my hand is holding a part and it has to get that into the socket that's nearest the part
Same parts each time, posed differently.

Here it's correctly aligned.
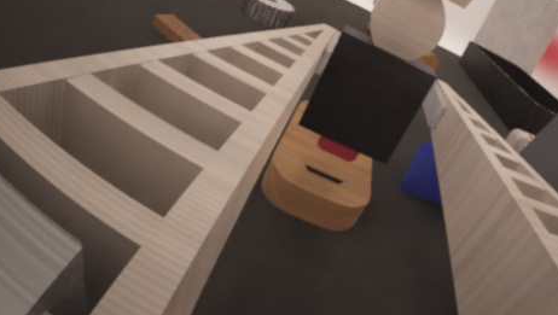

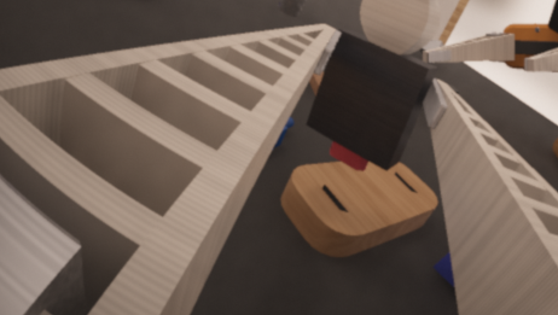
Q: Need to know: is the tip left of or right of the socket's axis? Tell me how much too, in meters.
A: 0.0028 m left
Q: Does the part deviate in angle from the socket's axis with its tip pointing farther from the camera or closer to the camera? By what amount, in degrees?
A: 4° closer
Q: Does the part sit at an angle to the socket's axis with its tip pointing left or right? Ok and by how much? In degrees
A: 7° right
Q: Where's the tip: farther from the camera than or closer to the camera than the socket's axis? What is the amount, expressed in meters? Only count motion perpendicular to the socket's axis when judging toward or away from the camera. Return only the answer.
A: 0.0045 m closer
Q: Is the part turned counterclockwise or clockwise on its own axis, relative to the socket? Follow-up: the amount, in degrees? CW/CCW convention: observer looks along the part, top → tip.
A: 17° counterclockwise
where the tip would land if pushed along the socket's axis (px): (323, 201)

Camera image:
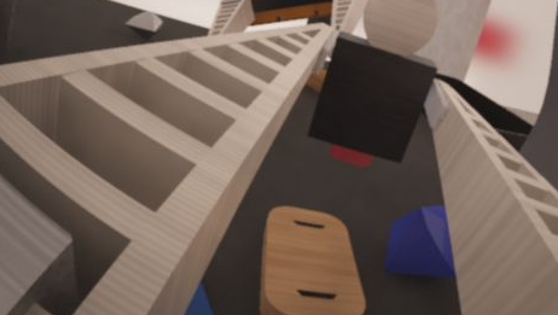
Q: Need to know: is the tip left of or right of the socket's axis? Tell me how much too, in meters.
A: 0.0044 m left
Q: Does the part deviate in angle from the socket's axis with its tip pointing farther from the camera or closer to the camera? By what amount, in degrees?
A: 5° farther
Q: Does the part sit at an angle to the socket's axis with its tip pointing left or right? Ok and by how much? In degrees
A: 1° left
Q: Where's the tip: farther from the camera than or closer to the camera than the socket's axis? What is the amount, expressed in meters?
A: 0.0147 m farther
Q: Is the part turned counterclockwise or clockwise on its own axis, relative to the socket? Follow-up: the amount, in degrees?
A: 11° clockwise
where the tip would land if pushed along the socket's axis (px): (314, 267)

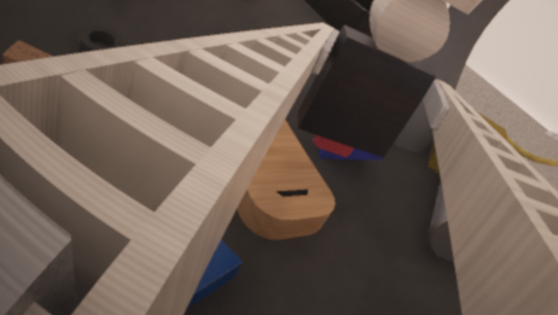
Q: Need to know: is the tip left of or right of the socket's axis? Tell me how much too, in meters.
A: 0.0039 m right
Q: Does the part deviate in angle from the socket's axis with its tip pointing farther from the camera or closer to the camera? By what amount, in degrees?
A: 0°
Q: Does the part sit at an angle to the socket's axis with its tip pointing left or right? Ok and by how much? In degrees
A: 0°
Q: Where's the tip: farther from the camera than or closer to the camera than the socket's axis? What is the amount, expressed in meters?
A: 0.0021 m closer
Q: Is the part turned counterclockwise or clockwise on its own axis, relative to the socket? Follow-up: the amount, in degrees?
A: 27° clockwise
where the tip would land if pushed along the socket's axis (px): (301, 201)

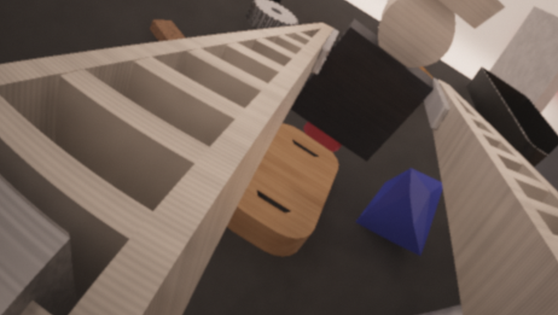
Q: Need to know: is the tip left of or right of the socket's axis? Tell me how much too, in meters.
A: 0.0020 m right
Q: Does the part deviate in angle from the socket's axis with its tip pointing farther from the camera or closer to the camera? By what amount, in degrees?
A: 1° farther
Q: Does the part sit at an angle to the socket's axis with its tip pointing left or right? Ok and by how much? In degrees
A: 6° left
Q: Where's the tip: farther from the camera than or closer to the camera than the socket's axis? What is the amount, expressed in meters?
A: 0.0053 m farther
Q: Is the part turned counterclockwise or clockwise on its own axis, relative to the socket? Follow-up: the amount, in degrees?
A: 5° counterclockwise
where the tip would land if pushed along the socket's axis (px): (282, 197)

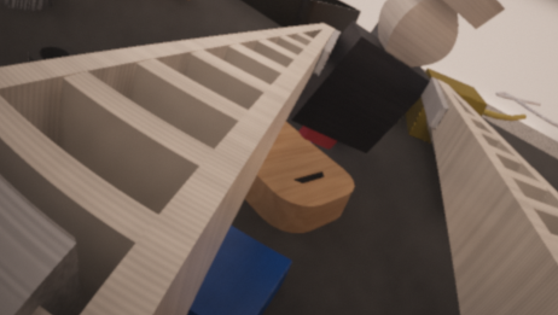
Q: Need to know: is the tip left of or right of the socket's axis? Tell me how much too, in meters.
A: 0.0031 m left
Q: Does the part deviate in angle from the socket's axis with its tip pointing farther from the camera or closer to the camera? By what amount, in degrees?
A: 3° farther
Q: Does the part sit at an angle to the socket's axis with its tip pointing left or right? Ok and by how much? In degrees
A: 17° left
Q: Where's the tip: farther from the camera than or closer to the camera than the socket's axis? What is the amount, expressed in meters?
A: 0.0010 m farther
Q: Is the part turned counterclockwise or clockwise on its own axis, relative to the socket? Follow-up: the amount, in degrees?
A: 30° clockwise
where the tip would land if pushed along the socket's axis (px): (303, 172)

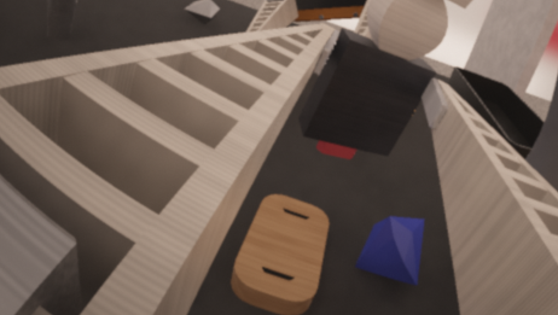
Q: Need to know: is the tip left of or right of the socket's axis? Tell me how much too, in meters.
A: 0.0047 m right
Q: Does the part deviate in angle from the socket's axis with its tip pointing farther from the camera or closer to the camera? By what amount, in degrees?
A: 0°
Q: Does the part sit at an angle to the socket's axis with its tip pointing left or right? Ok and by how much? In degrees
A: 6° left
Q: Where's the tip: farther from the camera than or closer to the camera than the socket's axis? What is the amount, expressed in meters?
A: 0.0004 m farther
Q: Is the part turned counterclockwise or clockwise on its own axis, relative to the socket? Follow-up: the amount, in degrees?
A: 22° counterclockwise
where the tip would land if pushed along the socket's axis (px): (288, 277)

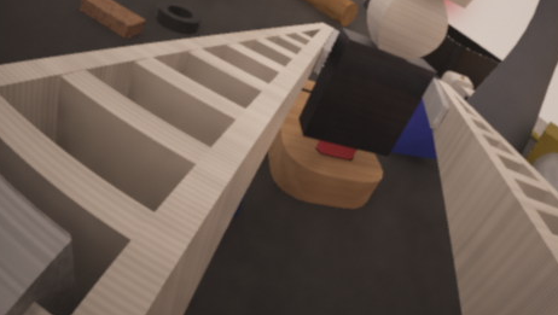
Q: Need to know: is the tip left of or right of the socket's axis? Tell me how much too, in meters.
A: 0.0001 m left
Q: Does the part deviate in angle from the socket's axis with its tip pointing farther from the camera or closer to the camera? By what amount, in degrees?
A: 0°
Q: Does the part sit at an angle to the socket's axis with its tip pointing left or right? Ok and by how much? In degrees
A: 0°
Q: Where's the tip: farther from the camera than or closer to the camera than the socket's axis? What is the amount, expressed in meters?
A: 0.0001 m farther
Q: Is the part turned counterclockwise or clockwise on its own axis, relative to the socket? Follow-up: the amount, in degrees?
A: 0°
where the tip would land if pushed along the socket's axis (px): (335, 154)
